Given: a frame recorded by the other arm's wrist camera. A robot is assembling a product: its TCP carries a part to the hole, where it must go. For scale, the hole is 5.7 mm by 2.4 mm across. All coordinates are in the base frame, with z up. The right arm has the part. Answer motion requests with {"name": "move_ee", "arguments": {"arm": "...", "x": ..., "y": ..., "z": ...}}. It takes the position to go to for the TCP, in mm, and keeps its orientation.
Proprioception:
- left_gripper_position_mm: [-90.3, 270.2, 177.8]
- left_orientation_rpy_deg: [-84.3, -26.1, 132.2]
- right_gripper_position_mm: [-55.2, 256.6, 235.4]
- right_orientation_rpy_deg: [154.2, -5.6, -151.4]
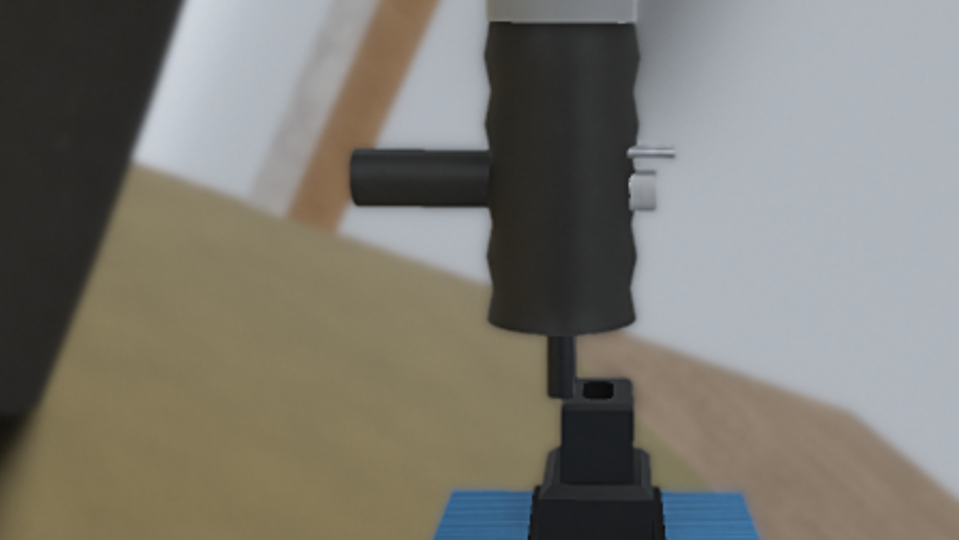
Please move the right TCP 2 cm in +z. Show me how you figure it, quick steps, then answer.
Now at [-55.2, 256.6, 235.4]
Move by [0.0, 0.0, 20.0]
x: -55.2 + 0.0 = -55.2
y: 256.6 + 0.0 = 256.6
z: 235.4 + 20.0 = 255.4
Answer: {"name": "move_ee", "arguments": {"arm": "right", "x": -55.2, "y": 256.6, "z": 255.4}}
